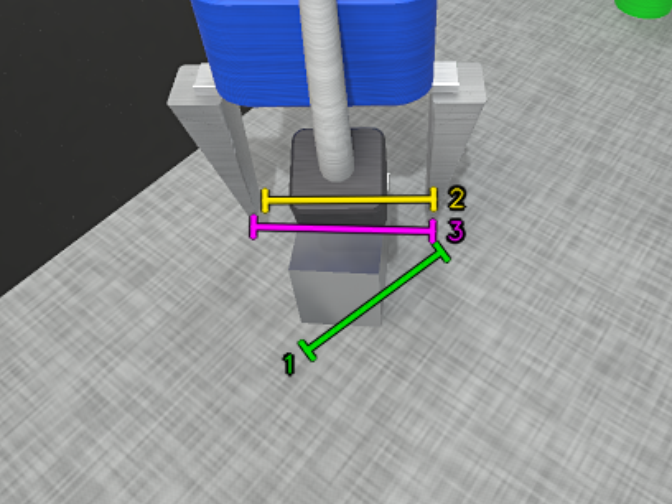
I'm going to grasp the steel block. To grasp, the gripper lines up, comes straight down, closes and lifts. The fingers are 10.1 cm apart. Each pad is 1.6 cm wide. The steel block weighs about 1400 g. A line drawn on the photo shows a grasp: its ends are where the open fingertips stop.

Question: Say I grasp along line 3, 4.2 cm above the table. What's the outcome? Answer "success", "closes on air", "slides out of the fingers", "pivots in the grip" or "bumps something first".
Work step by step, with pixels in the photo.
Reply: Open fingertips: (253, 226) and (432, 231)
Way in: clear.
The fingers overlap it by 1.1 cm from their tips.
Width at the pads: 4.6 cm
Once gripped, the pads press on it head-on.
Weight: about 1400 g
Center of mass: (345, 247), 0.2 cm horizontally from the middle of where it's gripped
The pads can hold that.
Answer: success
